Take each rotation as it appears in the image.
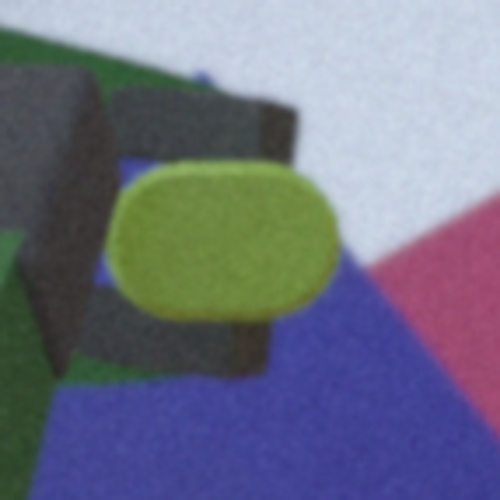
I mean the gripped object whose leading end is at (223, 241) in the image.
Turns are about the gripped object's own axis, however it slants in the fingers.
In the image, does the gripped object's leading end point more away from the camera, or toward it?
Toward

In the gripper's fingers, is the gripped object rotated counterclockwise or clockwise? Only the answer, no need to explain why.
Counterclockwise

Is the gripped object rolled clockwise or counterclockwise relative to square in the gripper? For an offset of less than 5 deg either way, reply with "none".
Counterclockwise
